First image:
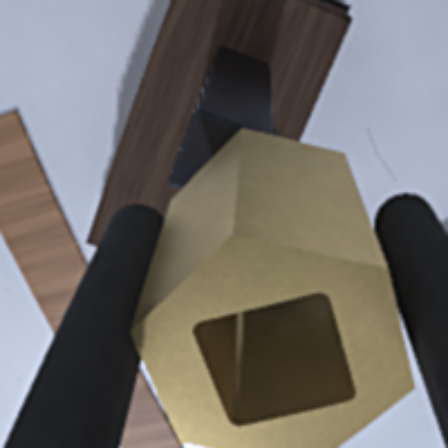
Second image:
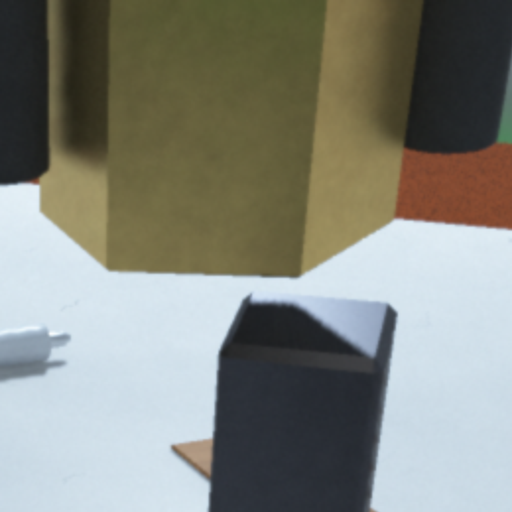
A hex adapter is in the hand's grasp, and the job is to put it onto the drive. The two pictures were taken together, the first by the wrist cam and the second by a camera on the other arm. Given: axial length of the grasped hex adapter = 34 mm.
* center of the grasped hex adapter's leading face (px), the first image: x=271, y=222
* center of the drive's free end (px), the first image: x=221, y=164
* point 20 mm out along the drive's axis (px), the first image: x=212, y=217
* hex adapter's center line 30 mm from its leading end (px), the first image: x=275, y=339
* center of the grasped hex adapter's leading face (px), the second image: x=211, y=219
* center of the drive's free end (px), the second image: x=310, y=322
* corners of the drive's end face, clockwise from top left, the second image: x=254, y=290, x=387, y=302, x=374, y=357, x=230, y=342
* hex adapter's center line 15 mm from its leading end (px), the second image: x=222, y=27
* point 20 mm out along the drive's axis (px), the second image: x=337, y=65
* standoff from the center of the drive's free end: 6.7 mm
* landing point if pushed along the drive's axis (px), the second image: x=207, y=297
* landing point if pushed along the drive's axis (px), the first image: x=270, y=204

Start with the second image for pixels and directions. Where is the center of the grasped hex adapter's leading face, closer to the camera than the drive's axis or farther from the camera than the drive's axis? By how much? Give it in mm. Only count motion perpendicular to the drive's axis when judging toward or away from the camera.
farther, 4.3 mm

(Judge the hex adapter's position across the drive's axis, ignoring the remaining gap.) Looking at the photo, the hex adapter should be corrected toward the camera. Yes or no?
Yes

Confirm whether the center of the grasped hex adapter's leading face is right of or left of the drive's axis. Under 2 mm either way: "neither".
left

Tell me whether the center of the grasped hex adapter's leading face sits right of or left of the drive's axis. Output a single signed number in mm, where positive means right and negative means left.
-8.5

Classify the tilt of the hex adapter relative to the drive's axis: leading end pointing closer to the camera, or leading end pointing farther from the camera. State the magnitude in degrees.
0°

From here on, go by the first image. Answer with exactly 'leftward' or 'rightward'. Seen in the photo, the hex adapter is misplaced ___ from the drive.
rightward

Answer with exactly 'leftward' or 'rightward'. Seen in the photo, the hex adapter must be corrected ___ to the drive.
leftward
